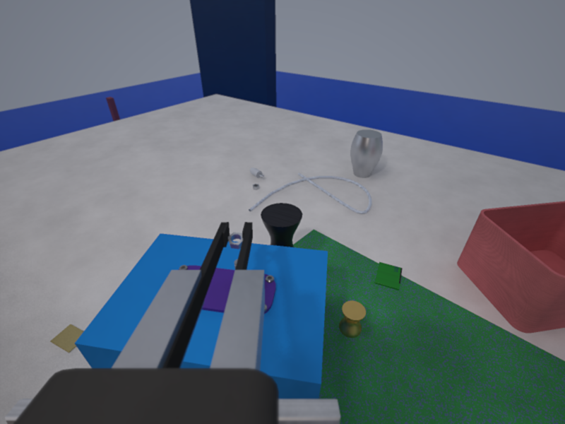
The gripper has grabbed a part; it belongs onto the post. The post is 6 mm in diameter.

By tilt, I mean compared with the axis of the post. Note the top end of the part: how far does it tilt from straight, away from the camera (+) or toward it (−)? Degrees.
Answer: -14°
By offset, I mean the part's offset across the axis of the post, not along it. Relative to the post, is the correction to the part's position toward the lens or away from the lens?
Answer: Toward the lens
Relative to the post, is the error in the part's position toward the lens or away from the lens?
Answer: Away from the lens
